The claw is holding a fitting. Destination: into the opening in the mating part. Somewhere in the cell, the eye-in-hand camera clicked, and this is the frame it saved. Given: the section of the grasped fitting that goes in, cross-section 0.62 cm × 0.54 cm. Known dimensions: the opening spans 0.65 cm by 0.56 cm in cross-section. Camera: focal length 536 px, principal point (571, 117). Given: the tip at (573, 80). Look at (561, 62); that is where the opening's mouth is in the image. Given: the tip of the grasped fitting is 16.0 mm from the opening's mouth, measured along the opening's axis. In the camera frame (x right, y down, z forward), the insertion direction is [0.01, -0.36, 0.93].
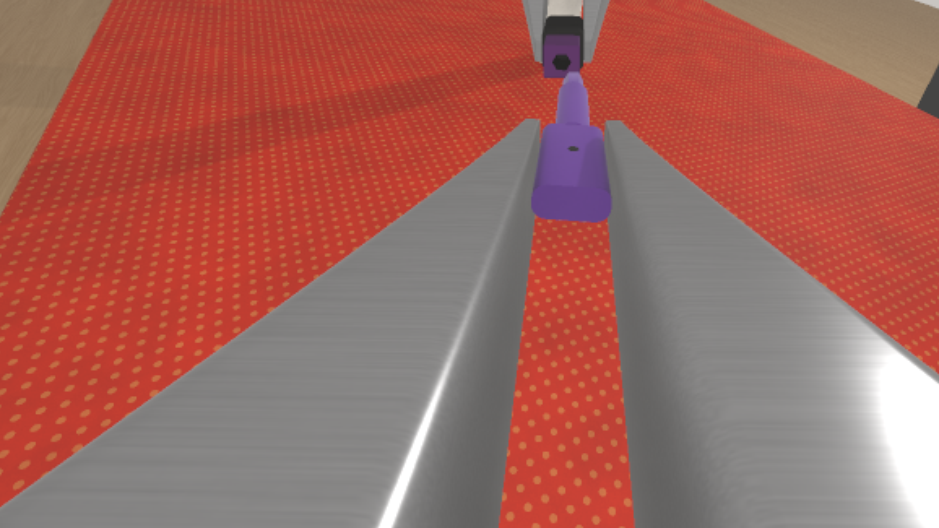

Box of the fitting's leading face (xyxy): [563, 71, 582, 88]
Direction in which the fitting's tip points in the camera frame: [0.01, -0.33, 0.94]
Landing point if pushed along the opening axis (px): (573, 66)
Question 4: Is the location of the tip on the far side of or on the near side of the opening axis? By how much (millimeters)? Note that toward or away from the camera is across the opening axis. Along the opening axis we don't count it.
1.3 mm to the far side
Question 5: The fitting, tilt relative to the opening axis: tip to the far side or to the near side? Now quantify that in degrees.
2° to the far side
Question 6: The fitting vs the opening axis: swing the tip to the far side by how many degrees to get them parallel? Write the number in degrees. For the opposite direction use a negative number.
-2
